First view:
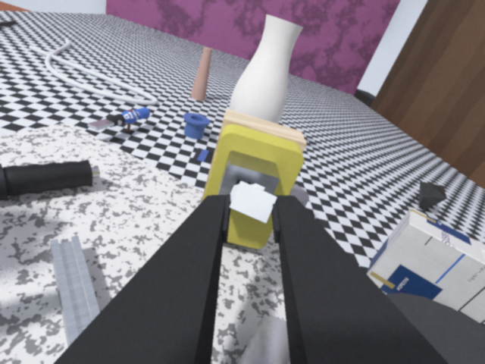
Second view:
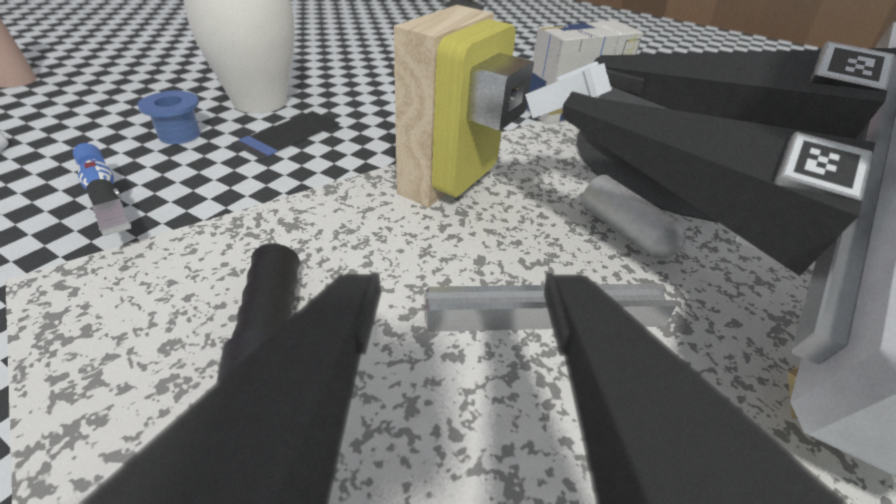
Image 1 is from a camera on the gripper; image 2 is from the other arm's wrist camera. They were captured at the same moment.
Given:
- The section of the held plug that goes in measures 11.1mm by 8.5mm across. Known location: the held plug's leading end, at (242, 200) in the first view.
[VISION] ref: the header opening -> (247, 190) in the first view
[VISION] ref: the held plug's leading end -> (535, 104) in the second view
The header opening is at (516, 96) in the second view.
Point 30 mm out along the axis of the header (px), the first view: (245, 237)
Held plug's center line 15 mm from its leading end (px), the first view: (248, 201)
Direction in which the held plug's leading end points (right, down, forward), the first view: [-0.15, 0.05, 0.99]
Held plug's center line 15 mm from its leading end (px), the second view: (573, 89)
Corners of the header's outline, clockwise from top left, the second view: (511, 89), (525, 80), (521, 102), (508, 112)
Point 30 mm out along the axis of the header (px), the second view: (594, 119)
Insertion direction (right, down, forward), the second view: [-0.84, -0.39, 0.38]
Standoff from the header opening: 8.7 mm
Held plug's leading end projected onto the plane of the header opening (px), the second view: (514, 97)
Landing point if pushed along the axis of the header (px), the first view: (242, 189)
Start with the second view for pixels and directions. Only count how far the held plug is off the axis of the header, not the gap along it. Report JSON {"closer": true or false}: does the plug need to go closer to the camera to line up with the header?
{"closer": false}
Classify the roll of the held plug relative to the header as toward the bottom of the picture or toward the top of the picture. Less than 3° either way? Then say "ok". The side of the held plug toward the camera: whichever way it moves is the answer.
Up
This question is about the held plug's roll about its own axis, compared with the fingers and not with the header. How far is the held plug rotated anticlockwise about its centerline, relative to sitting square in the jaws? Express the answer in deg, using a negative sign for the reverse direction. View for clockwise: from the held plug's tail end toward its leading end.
-23
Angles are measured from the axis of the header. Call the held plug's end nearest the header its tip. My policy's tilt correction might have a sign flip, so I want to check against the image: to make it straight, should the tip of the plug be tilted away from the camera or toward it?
The tip should be tilted toward the camera.
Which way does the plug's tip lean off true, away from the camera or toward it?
Away
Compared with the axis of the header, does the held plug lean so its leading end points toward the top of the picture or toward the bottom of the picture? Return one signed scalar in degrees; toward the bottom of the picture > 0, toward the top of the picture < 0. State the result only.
32
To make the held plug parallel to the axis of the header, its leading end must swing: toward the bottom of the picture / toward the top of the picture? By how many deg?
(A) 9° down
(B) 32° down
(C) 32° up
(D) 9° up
C
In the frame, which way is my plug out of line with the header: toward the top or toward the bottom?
bottom
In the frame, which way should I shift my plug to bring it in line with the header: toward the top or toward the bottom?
top
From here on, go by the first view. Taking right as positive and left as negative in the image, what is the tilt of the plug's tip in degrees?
-9°
